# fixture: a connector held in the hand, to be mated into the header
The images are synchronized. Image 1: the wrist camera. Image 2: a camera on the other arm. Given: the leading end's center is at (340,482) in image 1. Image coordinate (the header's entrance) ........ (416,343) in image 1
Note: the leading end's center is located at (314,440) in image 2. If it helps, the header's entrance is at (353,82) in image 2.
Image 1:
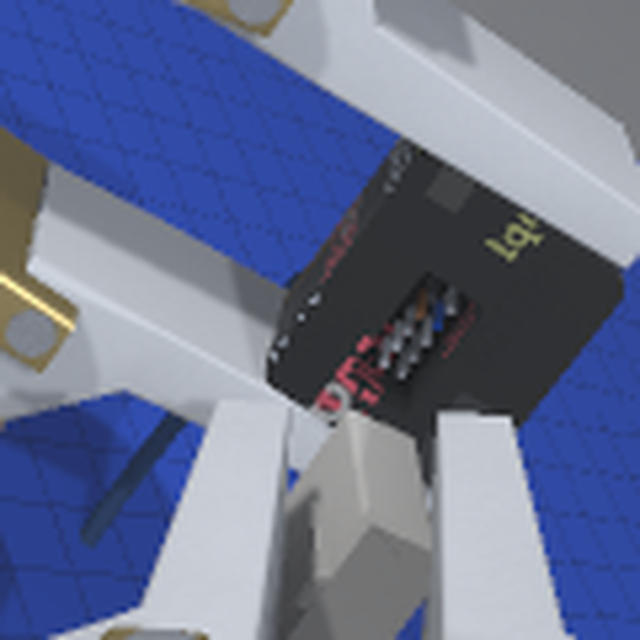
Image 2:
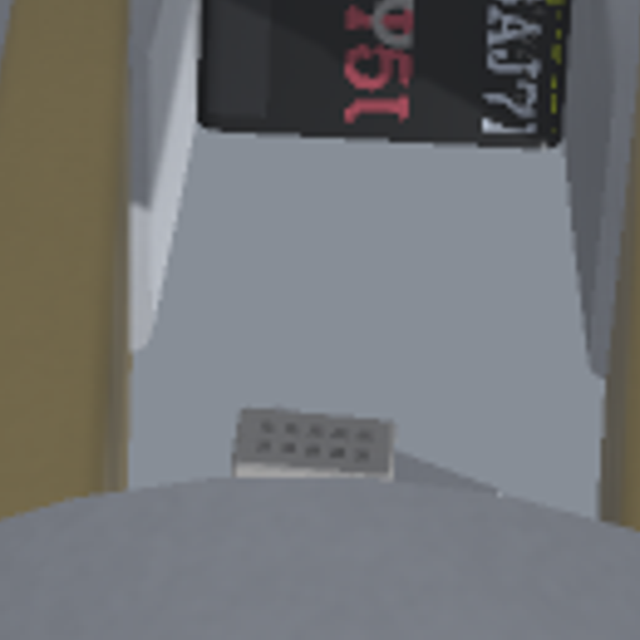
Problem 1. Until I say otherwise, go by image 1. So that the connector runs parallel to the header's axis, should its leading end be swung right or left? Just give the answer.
Right
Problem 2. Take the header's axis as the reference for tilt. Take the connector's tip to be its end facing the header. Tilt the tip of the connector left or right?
Right
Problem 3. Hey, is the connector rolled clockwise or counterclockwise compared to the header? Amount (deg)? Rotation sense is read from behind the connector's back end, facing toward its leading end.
2° counterclockwise
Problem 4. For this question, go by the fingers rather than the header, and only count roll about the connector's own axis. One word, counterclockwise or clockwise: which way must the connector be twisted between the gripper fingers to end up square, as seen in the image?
counterclockwise
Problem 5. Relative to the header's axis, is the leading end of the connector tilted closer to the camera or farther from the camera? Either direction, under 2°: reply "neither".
Closer
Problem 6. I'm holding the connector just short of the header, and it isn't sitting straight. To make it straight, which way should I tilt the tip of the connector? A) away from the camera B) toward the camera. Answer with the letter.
A
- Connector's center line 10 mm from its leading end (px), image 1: (351,556)
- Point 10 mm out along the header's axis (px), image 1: (410,389)
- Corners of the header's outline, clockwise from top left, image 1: (426,269), (487,309), (406,415), (345,377)
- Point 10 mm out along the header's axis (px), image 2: (348,196)
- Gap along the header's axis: 30 mm
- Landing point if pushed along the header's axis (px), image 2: (328,104)
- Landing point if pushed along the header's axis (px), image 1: (366,333)
